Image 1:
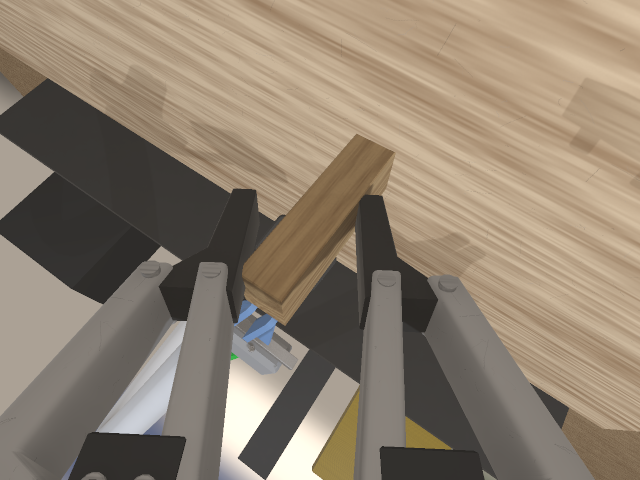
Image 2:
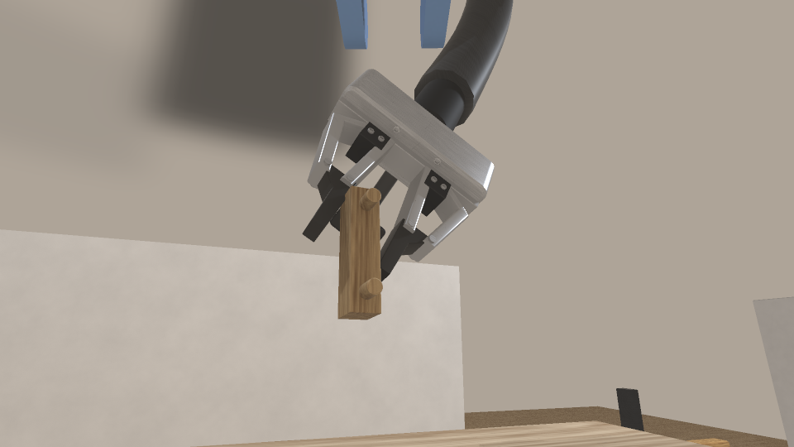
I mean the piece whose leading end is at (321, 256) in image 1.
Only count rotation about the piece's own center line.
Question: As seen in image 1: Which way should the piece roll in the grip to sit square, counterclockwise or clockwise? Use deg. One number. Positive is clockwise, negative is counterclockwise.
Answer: -31.3
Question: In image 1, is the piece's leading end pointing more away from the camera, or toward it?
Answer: Away
